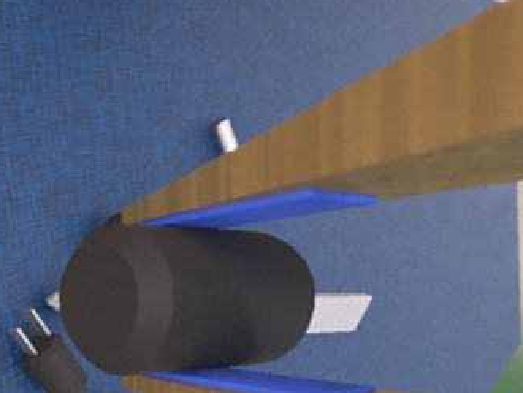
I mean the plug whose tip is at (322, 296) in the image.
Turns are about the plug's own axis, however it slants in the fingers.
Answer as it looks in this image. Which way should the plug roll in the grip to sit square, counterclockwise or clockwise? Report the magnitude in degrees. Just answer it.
Counterclockwise, 24°
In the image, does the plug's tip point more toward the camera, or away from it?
Away
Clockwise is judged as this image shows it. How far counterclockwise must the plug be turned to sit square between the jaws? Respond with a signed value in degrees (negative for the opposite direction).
24
